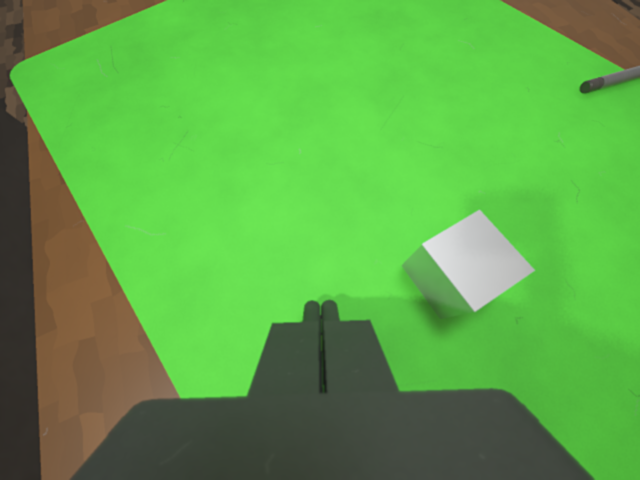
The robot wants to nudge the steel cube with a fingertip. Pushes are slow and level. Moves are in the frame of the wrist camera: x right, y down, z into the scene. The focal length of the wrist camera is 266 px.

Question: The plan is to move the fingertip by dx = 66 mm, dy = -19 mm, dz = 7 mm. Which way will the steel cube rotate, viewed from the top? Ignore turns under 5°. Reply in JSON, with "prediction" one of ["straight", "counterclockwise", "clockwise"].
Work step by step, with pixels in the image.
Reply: The push goes from [320, 313] to [437, 275].
In the image, it goes mostly right.
The center of mass is at [458, 267]. Projected to the push's height, it's at [452, 271].
The push's line passes through the center of mass.
Pushing right, through the center of mass, slides it with almost no turn.
Answer: {"prediction": "straight"}
